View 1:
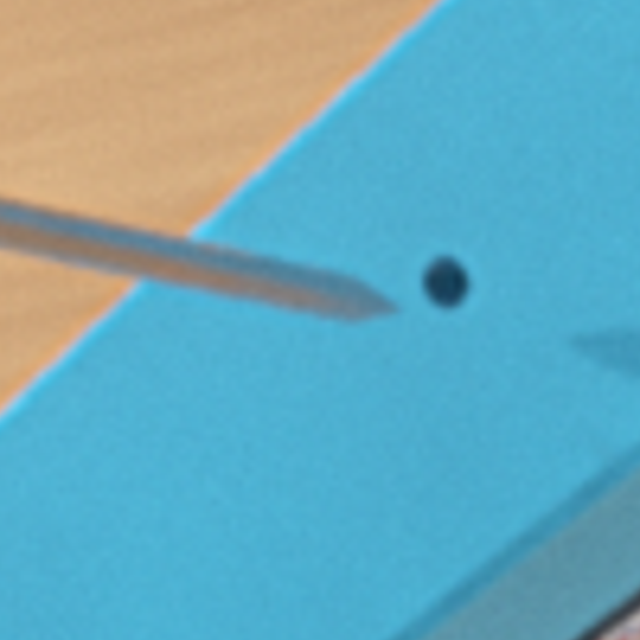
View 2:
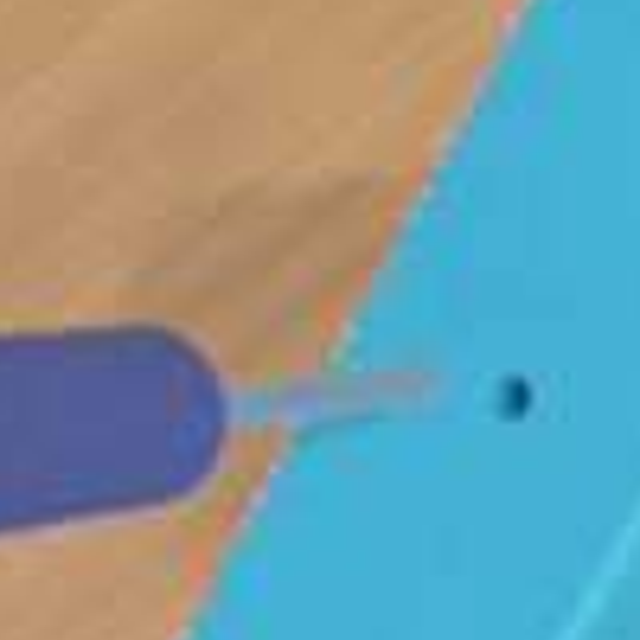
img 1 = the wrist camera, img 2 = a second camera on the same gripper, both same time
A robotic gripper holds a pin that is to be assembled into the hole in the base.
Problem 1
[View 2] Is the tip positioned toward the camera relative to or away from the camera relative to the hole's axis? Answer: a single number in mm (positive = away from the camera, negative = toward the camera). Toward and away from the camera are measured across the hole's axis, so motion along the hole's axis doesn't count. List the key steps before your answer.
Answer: View 2: tip at [444, 377], hole at [511, 398]
View 1: tip at [397, 310], hole at [445, 282]
Let g be the gap along the axis, d the offset away from view 2's camera, and s the offset downward in view 2
s ≈ -0.7 mm
In view 2 it looks 4.3 mm out along the axis: 0.56 g + 0.83 d = 4.3
In view 1 it looks 2.7 mm out along the axis: 0.5 g - 0.72 d - 0.48 s = 2.7
Solving: g = 6.2 mm, d = 1.0 mm
So: 1.0
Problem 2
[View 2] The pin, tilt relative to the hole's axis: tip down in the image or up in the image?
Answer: Up
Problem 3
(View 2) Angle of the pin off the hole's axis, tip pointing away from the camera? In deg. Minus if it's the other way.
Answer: 14
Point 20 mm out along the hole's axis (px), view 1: [246, 305]
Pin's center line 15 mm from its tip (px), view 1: [204, 267]
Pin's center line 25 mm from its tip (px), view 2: [278, 398]
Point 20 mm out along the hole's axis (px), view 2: [323, 372]
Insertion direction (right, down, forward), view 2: [0.49, 0.03, 0.87]
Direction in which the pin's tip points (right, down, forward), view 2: [0.28, -0.11, 0.96]
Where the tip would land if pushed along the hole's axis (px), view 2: [499, 385]
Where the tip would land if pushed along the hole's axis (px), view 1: [455, 303]
